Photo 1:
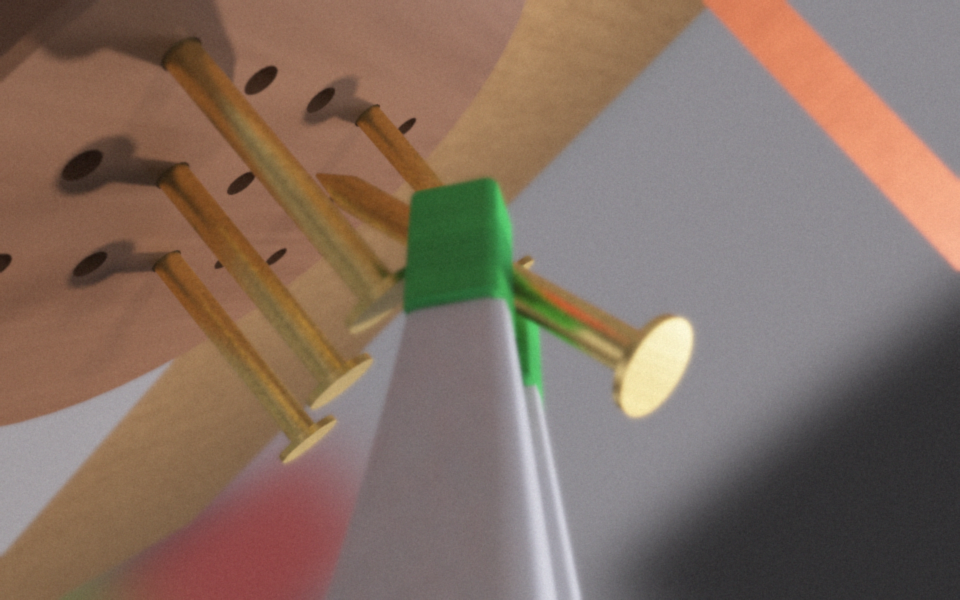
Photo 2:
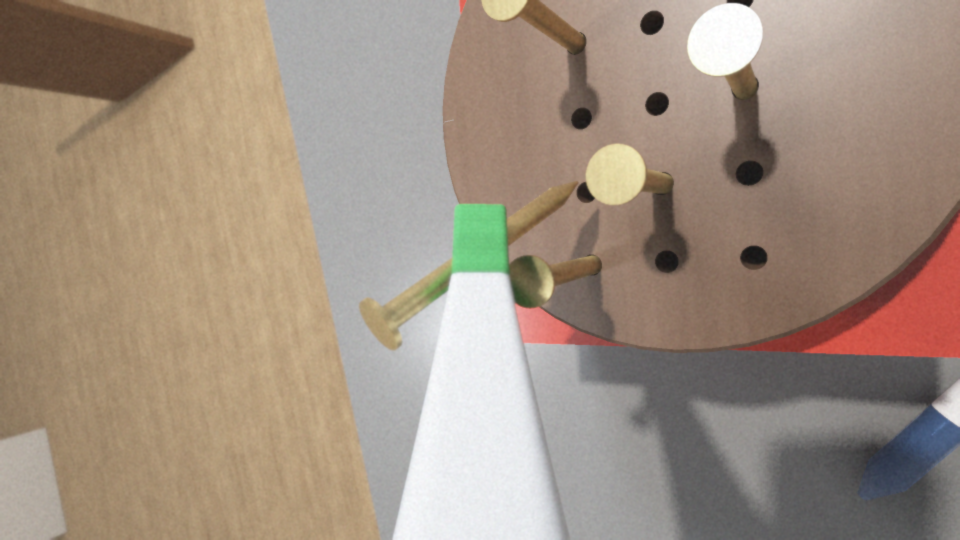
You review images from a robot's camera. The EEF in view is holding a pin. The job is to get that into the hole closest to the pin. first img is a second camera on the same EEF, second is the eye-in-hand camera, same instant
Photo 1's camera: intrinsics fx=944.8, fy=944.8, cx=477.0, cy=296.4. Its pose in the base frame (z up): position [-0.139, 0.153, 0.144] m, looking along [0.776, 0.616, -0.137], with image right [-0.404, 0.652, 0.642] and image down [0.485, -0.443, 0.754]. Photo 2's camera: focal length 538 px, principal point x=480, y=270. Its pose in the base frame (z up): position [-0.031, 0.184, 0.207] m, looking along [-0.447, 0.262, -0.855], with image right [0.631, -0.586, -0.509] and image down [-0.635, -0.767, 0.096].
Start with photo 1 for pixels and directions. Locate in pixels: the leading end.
x=317, y=175
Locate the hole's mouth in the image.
x=261, y=80
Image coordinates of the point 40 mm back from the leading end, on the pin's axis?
x=579, y=323
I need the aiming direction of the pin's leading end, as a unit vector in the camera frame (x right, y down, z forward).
[-0.68, -0.40, 0.62]
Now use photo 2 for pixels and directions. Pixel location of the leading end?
x=577, y=182
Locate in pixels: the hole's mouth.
x=586, y=192
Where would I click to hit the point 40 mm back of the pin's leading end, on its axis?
x=421, y=294
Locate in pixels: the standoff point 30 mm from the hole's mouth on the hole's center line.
x=525, y=187
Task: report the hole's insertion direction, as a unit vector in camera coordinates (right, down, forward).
[0.51, -0.10, 0.86]
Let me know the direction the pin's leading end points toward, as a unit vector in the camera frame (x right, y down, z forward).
[0.70, -0.52, 0.49]
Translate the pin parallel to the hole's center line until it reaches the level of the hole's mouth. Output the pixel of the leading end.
x=597, y=184
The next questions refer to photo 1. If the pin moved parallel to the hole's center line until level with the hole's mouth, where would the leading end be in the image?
x=252, y=97
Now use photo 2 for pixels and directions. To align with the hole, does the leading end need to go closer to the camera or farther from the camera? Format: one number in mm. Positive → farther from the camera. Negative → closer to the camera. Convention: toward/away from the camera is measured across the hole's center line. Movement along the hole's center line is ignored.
2.1
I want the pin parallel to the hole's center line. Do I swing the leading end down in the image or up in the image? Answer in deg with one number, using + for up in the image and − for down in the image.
-30
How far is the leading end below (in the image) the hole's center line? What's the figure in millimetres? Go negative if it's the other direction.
-1.8
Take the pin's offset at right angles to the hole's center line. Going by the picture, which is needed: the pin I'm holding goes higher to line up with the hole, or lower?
lower
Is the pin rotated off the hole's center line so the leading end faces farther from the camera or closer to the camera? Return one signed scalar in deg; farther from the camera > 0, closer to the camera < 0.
-18
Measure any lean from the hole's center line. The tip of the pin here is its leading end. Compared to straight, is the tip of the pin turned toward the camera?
Yes
